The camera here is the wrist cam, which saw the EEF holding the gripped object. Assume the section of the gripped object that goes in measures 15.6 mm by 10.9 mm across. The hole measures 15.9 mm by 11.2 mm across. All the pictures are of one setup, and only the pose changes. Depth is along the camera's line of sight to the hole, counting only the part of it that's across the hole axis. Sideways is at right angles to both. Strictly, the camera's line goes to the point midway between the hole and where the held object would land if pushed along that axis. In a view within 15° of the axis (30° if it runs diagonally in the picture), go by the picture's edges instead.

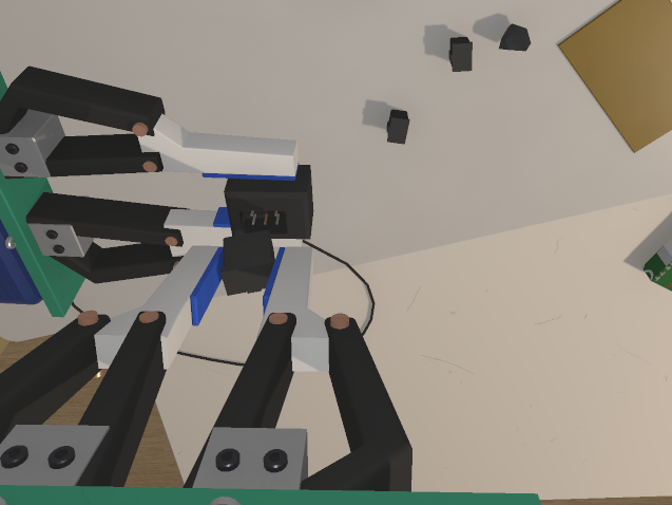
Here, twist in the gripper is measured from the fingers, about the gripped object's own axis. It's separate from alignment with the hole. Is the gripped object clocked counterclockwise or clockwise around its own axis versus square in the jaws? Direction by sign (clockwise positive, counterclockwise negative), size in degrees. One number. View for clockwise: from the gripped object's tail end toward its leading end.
-3

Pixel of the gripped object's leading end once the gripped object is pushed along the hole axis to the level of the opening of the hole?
[253, 225]

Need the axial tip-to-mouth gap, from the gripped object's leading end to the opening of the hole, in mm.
9.0 mm

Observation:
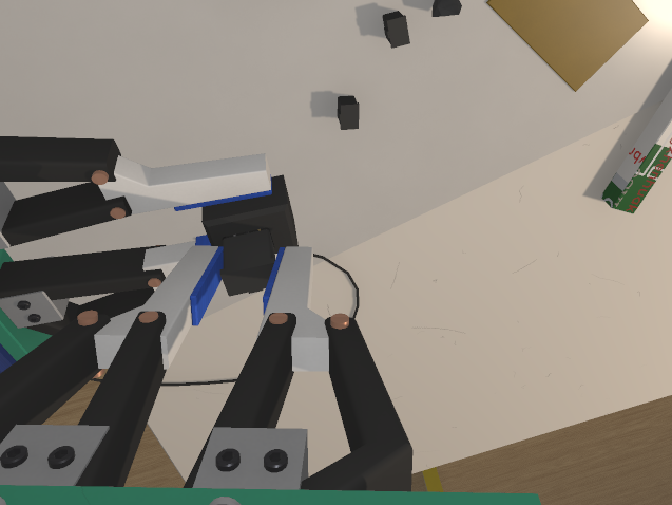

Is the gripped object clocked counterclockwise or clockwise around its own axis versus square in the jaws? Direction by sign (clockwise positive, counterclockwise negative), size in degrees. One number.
-5

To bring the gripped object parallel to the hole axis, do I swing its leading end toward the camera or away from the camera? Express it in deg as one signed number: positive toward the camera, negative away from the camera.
0

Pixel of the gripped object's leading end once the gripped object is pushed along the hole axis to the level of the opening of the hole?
[248, 243]

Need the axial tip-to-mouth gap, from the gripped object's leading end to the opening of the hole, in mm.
0.2 mm

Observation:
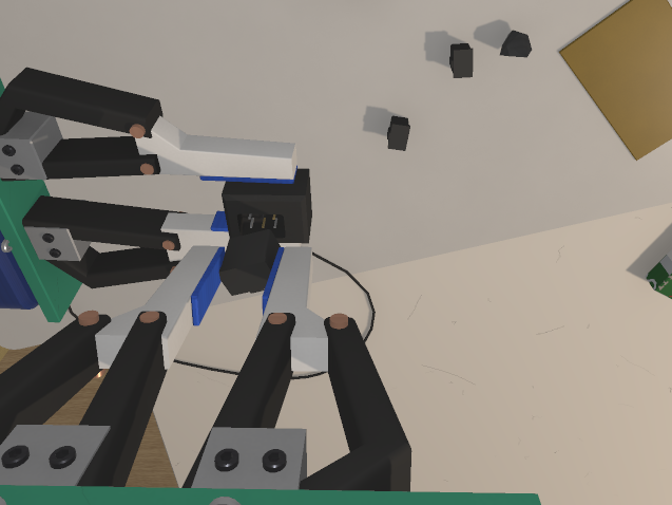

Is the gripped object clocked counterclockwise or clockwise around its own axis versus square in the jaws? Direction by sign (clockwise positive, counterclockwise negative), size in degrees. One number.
-19

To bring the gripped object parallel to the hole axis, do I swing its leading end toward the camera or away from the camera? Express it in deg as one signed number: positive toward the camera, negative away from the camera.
1

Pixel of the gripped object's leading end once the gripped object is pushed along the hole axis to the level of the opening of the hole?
[259, 230]

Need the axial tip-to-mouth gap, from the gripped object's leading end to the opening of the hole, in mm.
6.6 mm

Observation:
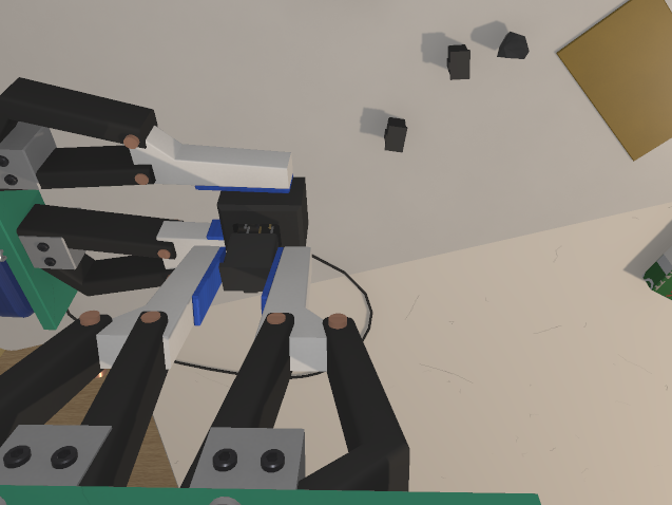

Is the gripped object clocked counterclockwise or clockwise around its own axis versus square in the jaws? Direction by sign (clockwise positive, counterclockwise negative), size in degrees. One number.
0

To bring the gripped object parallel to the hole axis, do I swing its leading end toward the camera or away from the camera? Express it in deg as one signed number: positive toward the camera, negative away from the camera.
0

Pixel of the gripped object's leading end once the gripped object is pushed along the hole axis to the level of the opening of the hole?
[257, 235]

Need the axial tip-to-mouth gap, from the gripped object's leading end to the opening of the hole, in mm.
4.0 mm

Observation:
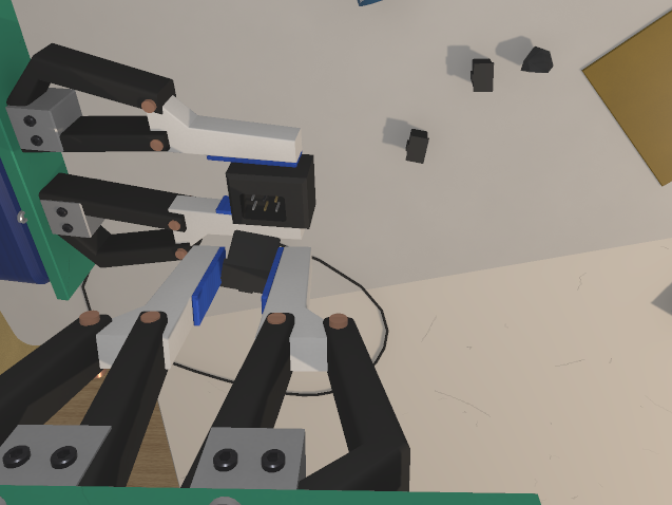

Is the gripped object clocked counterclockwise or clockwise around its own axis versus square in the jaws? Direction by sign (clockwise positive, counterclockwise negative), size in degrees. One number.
14

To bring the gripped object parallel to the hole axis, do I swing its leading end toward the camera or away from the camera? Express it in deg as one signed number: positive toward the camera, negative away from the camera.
-2

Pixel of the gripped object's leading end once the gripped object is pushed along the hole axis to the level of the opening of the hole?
[264, 220]

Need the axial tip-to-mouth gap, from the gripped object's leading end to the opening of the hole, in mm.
12.4 mm

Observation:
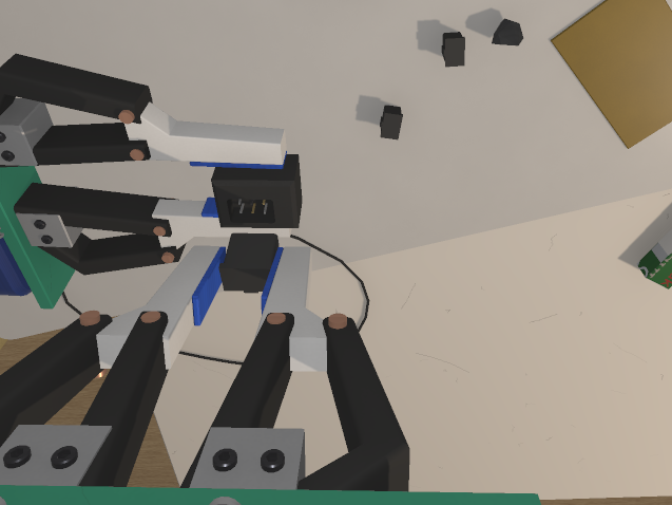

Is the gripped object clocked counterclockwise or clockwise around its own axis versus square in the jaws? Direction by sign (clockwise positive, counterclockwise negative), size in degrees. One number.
0

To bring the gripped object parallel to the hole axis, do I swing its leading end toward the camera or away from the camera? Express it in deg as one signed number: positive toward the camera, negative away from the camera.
-2

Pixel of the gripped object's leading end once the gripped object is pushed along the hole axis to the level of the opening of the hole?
[260, 221]

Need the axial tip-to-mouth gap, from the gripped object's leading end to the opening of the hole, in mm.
10.8 mm

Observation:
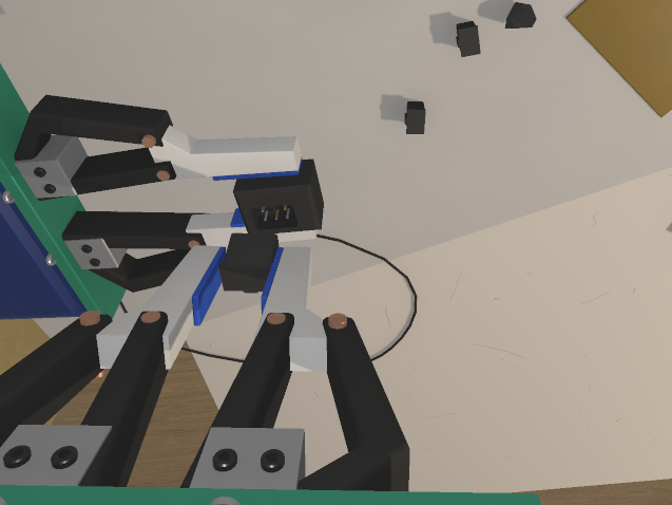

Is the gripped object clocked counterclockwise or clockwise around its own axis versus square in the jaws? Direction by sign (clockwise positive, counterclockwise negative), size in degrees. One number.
0

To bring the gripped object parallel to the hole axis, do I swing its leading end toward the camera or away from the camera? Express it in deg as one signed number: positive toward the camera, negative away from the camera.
0

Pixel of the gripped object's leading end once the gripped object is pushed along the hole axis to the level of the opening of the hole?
[263, 209]

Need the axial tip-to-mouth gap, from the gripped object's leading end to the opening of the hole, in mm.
17.2 mm

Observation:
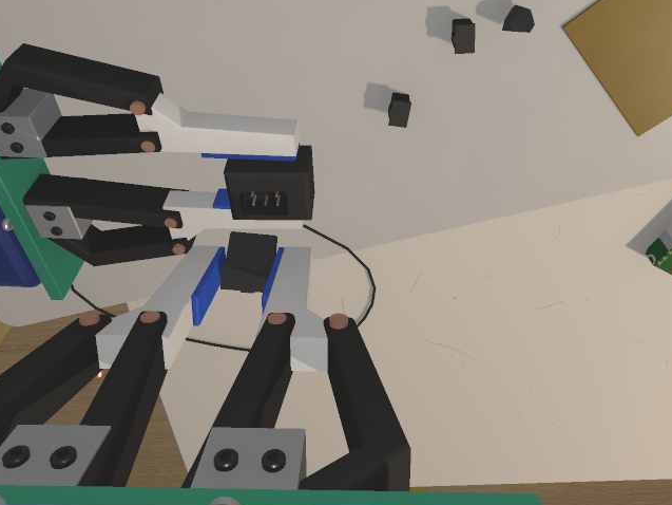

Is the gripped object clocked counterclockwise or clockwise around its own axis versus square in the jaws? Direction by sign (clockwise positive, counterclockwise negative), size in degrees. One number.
11

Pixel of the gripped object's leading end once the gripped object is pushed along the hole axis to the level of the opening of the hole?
[257, 220]

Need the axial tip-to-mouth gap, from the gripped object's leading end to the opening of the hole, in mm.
10.8 mm
